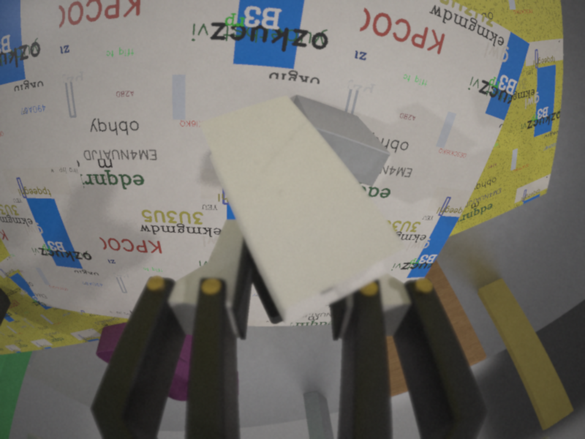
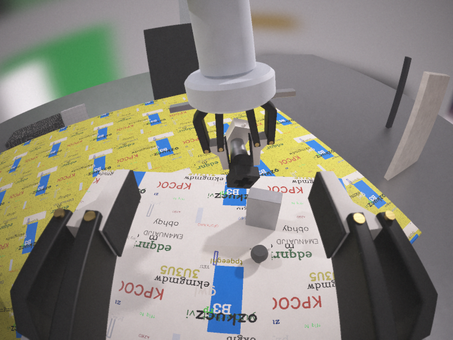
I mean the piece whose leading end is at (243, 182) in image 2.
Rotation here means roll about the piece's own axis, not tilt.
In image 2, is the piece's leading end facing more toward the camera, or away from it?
toward

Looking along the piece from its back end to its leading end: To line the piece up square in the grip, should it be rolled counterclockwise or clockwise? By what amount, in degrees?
26° clockwise
